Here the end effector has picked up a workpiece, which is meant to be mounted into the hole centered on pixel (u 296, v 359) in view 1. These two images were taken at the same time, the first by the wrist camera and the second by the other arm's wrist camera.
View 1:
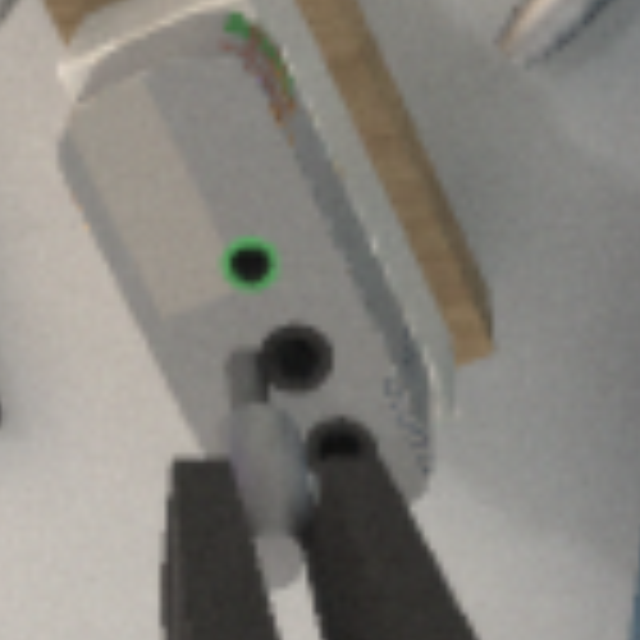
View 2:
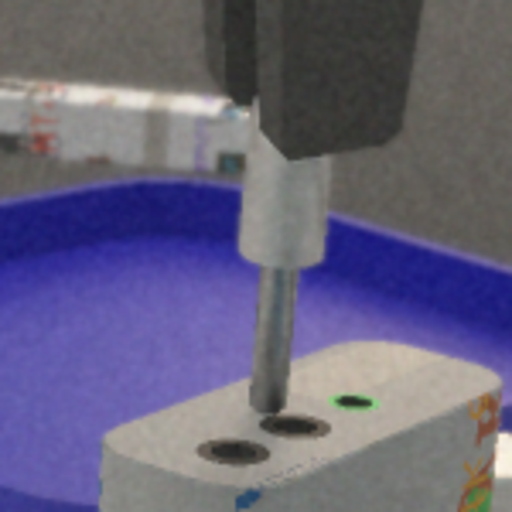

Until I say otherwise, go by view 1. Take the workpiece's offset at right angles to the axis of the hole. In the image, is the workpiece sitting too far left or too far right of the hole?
Left
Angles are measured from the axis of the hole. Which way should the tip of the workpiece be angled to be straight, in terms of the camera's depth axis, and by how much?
Away from the camera, 2°
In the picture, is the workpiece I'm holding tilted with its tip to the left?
Yes
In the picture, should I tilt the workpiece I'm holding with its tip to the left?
No
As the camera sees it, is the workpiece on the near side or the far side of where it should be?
the far side
